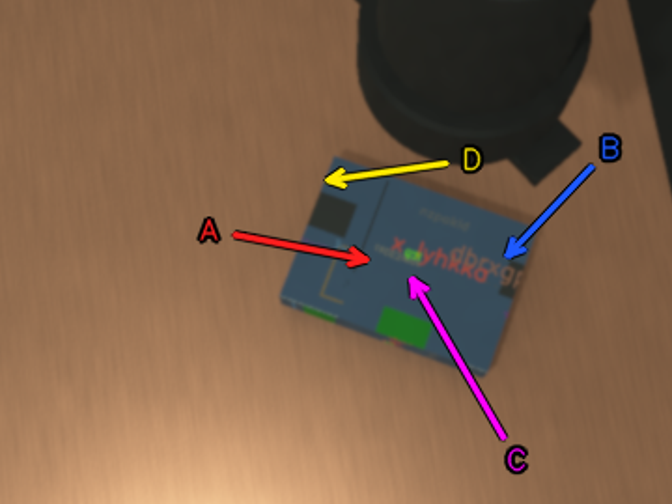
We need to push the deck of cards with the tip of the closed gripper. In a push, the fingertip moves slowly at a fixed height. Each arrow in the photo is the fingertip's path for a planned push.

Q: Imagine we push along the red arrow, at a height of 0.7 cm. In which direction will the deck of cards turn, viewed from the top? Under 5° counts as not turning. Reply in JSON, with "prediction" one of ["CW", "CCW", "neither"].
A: {"prediction": "neither"}

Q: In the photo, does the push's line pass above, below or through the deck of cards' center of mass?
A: Through it

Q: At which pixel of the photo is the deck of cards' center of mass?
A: (408, 266)

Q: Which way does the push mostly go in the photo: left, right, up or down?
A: right

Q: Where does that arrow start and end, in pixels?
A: From (235, 234) to (365, 259)
